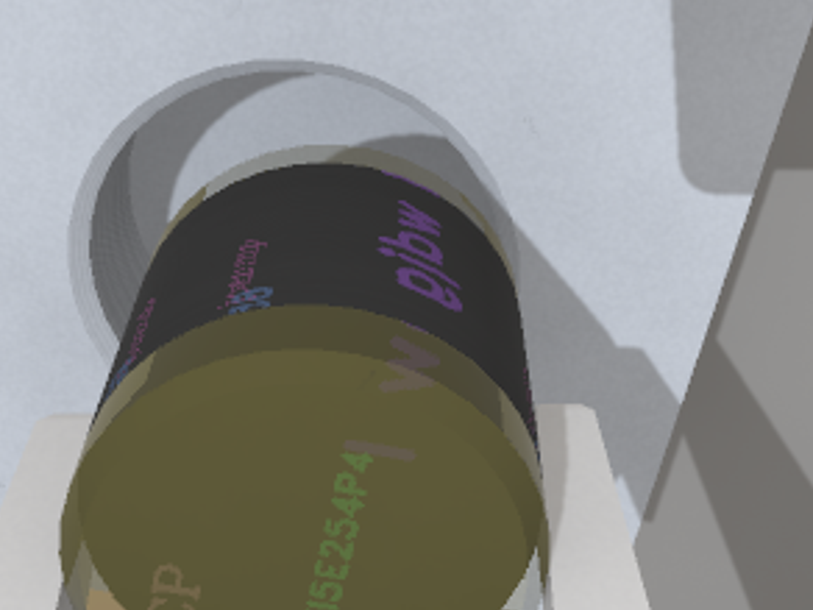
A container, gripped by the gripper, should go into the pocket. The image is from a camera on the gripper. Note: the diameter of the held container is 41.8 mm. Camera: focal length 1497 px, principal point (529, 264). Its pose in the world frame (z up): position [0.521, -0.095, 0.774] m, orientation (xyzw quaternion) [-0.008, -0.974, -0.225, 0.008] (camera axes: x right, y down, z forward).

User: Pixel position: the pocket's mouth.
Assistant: (295, 274)
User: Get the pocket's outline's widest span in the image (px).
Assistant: 419 px
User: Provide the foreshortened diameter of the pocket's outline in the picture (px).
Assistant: 368 px
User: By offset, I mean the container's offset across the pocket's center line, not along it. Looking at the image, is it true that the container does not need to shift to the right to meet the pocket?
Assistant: Yes
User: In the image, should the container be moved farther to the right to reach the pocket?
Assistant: No
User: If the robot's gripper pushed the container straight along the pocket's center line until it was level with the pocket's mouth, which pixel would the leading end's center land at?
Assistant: (340, 278)
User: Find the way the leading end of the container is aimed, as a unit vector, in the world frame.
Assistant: [0.05, 0.00, -1.00]
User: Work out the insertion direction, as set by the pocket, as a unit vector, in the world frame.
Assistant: [0.00, 0.00, -1.00]
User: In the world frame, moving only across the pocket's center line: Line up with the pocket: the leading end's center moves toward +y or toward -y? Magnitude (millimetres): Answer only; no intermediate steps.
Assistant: -y, 0.6 mm
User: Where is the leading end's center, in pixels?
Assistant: (334, 309)
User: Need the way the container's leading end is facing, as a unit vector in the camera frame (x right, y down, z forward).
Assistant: [-0.07, -0.44, 0.89]
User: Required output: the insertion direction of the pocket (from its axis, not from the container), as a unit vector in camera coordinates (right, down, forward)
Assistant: [-0.02, -0.44, 0.90]
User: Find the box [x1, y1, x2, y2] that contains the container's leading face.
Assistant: [165, 155, 498, 448]
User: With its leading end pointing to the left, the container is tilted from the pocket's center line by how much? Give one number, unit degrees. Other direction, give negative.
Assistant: 3
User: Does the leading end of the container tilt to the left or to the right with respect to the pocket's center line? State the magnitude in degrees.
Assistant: Left, 3°
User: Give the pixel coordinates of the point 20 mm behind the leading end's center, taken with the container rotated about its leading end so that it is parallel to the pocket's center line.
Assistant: (314, 400)
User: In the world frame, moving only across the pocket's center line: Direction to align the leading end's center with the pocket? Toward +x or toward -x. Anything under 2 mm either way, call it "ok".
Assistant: +x
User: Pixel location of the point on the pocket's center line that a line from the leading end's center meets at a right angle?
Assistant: (286, 305)
